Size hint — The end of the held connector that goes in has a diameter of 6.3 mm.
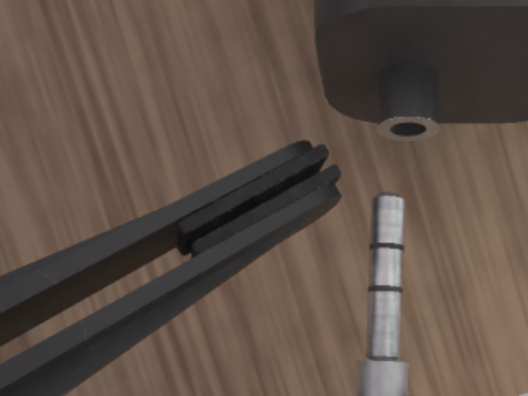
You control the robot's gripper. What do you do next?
Swing the held connector's tail end 2.1° to the right, pivoting on its leading end. Move the held connector 3.5 mm to the right and 0.9 mm nearer to the camera. Then guide it straight in.
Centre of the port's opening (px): (408, 129)
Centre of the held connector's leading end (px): (388, 195)
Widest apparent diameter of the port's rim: 37 px
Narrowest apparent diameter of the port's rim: 14 px
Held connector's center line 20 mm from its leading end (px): (384, 307)
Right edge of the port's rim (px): (426, 129)
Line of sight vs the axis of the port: 69.5°
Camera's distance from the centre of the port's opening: 13.4 cm
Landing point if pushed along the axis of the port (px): (388, 131)
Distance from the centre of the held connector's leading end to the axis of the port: 3.6 mm
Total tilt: 2.1°
